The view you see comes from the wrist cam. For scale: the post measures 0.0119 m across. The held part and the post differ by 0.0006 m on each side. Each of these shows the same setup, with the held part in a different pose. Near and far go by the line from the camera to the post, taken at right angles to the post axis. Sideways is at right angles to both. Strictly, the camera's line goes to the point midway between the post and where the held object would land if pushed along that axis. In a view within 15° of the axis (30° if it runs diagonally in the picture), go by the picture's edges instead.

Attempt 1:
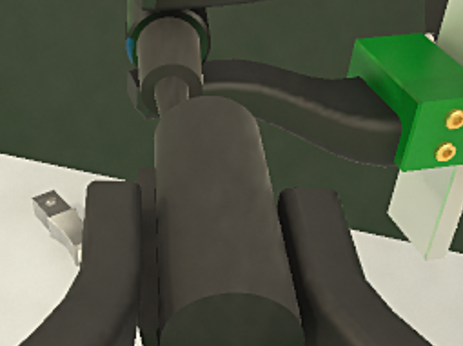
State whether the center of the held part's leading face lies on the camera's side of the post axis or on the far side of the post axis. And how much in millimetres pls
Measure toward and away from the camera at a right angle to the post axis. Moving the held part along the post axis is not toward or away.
far side, 1 mm

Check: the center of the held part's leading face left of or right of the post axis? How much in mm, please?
right, 5 mm
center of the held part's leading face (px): (206, 139)
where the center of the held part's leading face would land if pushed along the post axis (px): (204, 129)
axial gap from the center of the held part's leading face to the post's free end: 3 mm

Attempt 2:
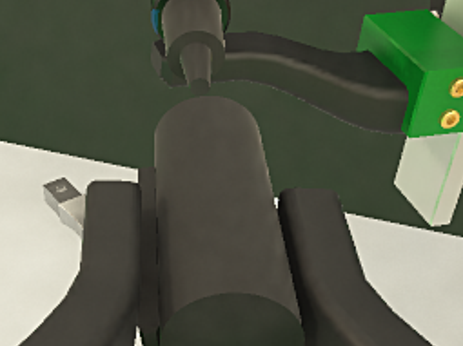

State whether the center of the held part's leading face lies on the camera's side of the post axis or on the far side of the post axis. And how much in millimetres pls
0 mm

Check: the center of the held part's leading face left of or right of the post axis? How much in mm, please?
0 mm
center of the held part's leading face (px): (206, 139)
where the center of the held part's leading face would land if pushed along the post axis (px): (199, 87)
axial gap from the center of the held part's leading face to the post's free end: 16 mm

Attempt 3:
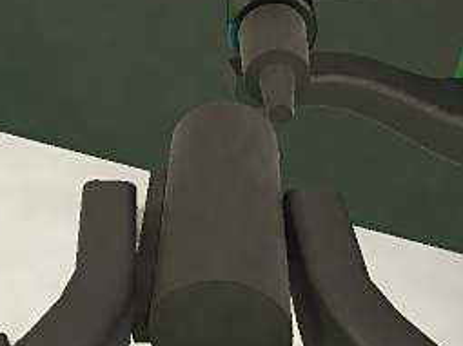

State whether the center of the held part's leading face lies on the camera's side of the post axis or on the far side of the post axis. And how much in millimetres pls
far side, 5 mm

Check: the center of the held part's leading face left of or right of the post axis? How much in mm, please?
left, 9 mm
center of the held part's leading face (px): (223, 145)
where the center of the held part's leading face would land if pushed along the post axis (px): (223, 142)
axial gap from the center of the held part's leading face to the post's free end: 1 mm

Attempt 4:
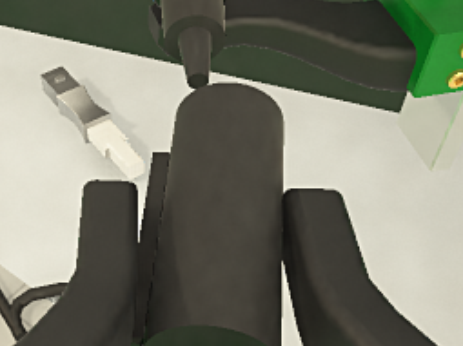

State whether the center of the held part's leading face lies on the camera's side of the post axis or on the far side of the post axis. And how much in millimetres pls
camera's side, 1 mm

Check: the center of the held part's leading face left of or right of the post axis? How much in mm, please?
right, 4 mm
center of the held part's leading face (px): (228, 121)
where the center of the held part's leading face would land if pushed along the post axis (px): (223, 73)
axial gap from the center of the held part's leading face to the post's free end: 11 mm

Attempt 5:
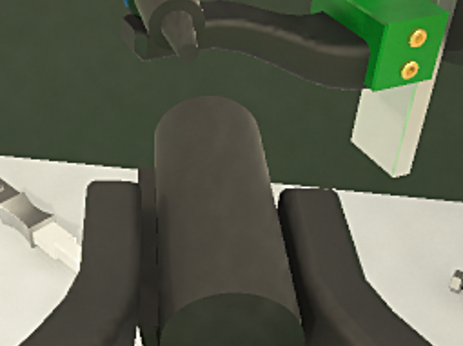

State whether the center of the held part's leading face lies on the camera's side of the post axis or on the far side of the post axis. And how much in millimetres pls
far side, 4 mm

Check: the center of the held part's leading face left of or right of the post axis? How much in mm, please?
left, 3 mm
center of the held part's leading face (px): (206, 139)
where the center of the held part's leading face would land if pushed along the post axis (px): (182, 79)
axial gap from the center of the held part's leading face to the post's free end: 19 mm

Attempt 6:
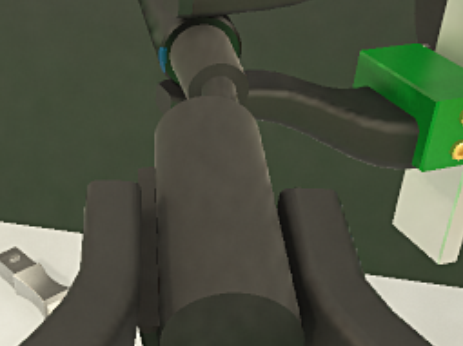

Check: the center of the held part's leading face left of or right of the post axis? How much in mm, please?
left, 5 mm
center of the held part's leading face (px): (206, 139)
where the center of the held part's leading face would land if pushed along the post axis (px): (201, 127)
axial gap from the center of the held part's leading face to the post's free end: 4 mm

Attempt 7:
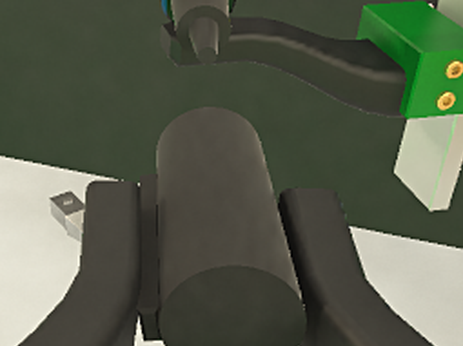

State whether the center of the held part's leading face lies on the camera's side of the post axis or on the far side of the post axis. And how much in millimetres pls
far side, 4 mm

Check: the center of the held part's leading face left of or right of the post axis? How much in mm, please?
left, 2 mm
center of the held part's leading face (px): (208, 153)
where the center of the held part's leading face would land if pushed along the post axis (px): (198, 74)
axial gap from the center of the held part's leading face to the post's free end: 28 mm

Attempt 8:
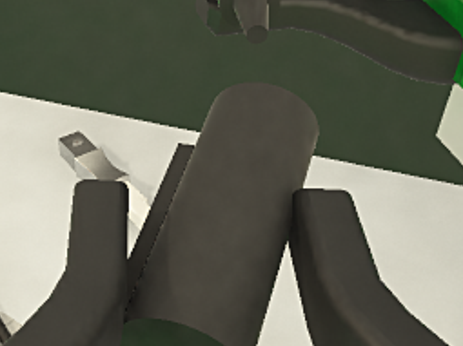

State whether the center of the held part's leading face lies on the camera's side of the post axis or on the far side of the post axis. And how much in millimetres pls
far side, 5 mm

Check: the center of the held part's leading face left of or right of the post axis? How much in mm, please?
left, 2 mm
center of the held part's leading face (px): (263, 121)
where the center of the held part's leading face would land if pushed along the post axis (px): (251, 61)
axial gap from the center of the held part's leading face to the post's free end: 17 mm
